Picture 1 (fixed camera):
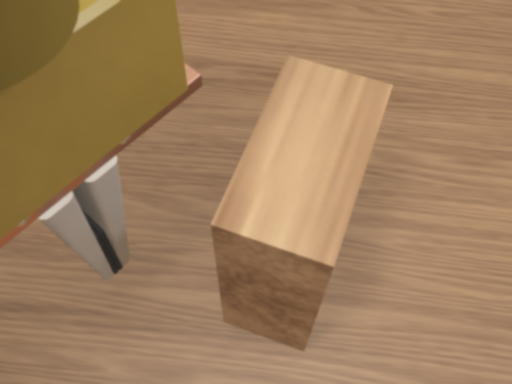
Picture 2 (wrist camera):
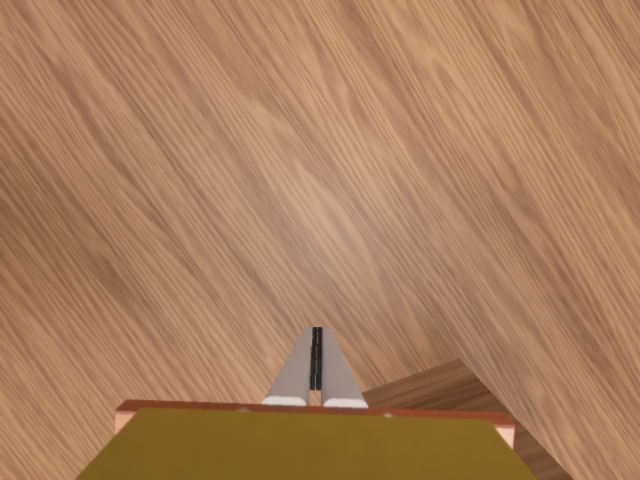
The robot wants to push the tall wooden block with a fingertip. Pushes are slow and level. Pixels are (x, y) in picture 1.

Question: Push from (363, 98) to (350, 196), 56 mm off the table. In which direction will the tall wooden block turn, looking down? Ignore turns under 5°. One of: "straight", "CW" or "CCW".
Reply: CW

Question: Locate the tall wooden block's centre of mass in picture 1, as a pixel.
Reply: (296, 219)
